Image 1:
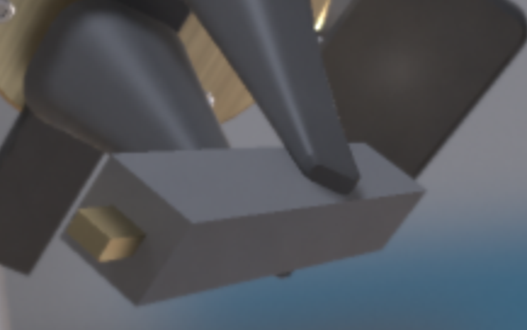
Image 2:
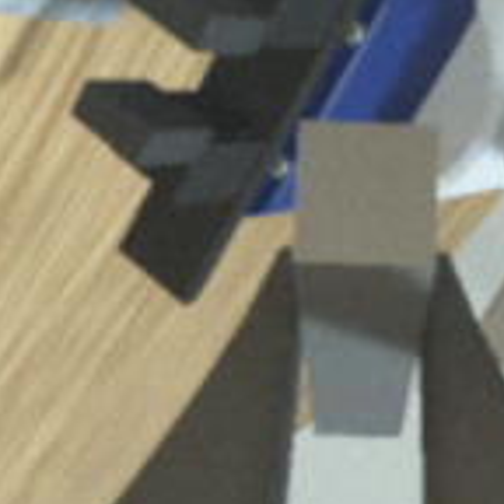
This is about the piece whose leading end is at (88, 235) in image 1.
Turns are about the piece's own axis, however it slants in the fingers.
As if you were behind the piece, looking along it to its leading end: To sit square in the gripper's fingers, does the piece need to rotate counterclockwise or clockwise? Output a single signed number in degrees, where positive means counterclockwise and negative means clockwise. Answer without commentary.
0
